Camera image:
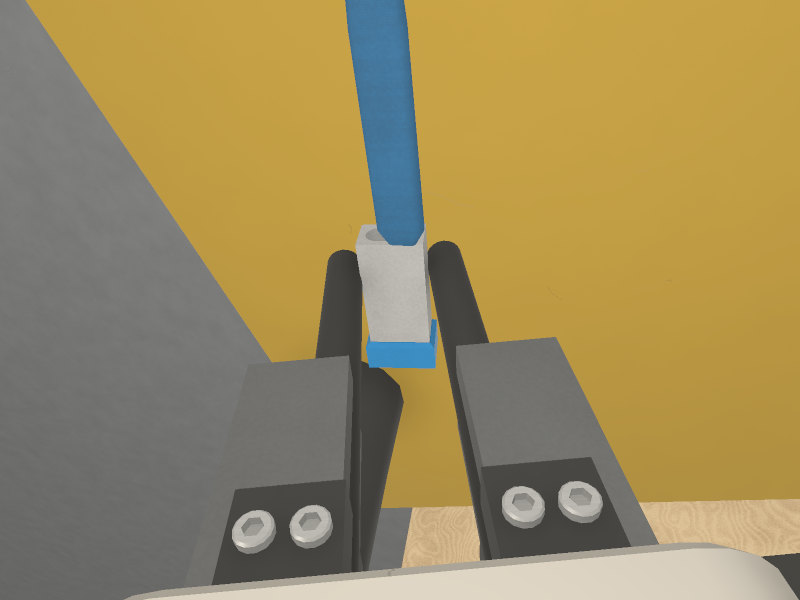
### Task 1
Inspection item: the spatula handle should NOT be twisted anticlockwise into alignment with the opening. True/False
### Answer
False
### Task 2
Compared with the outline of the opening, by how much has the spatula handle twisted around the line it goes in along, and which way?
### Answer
Clockwise, 7.3°.
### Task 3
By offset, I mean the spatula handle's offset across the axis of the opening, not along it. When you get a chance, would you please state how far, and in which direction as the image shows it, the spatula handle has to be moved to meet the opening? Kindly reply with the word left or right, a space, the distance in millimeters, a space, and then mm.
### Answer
left 2.7 mm
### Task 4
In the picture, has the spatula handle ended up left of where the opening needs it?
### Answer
No
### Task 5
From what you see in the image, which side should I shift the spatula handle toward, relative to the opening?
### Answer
The left
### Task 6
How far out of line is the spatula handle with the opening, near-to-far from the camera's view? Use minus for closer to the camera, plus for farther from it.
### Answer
-15.0 mm
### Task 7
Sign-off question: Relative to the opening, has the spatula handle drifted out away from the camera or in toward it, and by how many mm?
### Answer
In toward the camera, 15.0 mm
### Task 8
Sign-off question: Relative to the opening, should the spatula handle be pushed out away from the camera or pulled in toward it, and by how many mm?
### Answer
Out away from the camera, 15.0 mm
